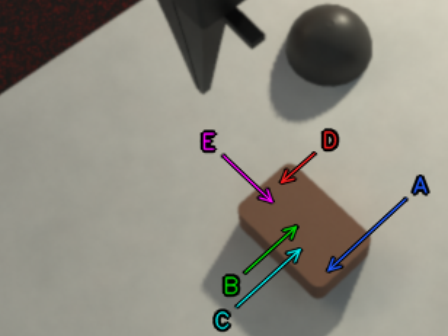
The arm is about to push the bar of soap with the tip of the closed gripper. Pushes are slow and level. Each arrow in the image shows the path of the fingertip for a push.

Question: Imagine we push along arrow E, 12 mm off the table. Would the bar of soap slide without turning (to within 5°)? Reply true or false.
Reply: true
